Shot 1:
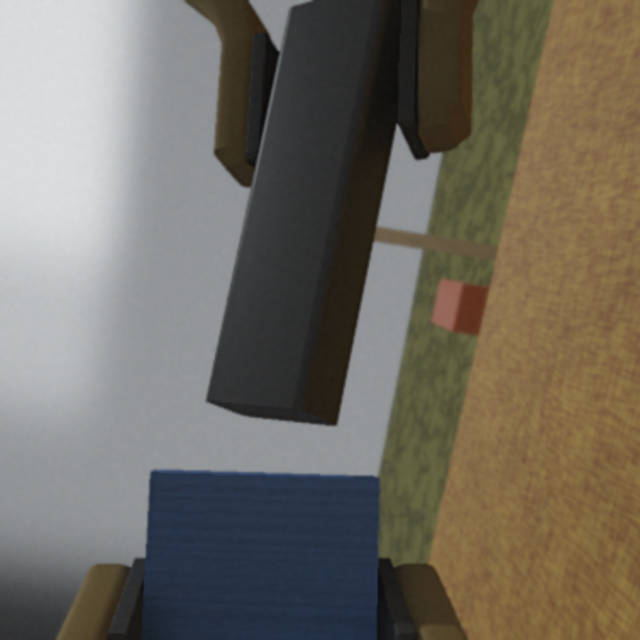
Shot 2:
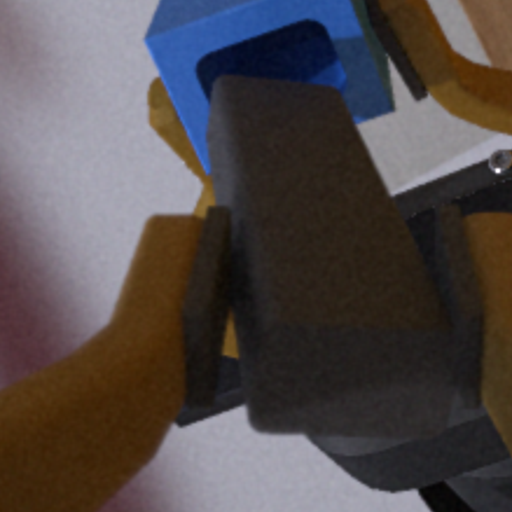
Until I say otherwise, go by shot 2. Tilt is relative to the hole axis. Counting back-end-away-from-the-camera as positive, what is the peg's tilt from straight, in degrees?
-4 degrees

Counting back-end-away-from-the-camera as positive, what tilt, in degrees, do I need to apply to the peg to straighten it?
4 degrees

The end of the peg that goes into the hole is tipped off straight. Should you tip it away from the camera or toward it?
toward

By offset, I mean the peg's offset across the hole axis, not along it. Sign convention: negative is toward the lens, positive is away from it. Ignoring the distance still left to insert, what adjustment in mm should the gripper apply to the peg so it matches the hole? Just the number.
-1.7

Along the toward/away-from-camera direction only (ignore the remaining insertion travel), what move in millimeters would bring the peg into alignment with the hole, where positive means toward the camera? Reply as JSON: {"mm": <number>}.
{"mm": 1.7}

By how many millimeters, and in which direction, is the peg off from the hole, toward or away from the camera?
1.7 mm away from the camera

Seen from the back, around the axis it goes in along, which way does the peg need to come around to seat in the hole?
Counterclockwise

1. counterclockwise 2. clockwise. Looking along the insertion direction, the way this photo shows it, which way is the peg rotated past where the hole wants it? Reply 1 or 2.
2

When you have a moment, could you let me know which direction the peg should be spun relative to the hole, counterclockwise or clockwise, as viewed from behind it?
Counterclockwise

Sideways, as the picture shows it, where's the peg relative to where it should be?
Too far right

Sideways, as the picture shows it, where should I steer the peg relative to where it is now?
Further left

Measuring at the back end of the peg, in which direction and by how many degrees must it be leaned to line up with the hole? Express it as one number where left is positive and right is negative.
+9°

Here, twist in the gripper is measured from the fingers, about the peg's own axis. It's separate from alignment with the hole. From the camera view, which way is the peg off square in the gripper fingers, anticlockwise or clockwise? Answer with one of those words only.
clockwise

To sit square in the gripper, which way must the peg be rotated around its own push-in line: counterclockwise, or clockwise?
It must be rotated counterclockwise, by 10 degrees.

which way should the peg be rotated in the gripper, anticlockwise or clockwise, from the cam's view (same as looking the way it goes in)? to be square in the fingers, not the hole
anticlockwise
